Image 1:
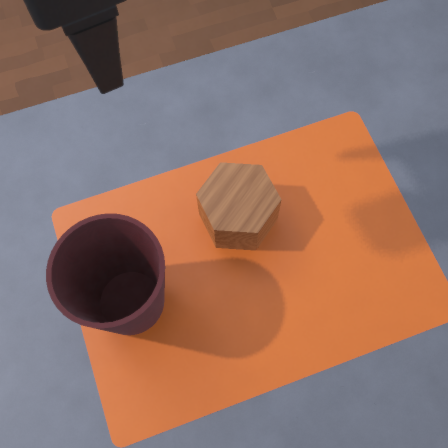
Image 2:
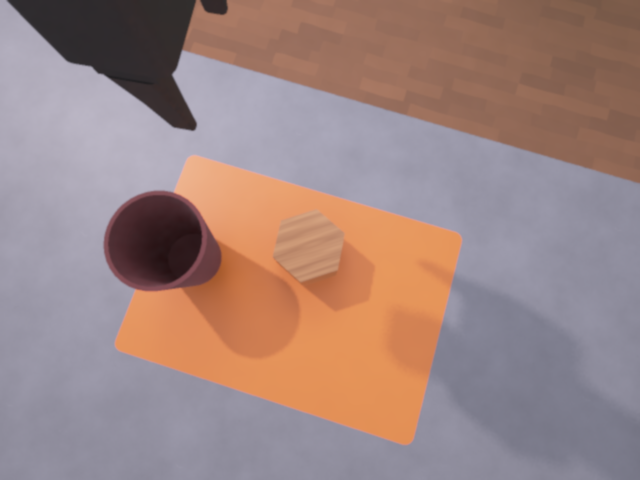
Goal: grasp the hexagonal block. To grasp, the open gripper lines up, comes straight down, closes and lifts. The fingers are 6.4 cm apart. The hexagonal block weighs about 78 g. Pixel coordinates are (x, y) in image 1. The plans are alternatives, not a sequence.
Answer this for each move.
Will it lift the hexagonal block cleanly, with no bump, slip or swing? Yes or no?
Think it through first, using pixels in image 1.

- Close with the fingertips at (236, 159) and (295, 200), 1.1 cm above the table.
Way in: clear.
The fingers overlap it by 3.2 cm from their tips.
They meet a corner or a slope.
That's too steep for friction to hold.
Answer: No

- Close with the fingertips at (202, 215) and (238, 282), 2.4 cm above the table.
Way in: a finger hits the hexagonal block at (206, 203).
Answer: No
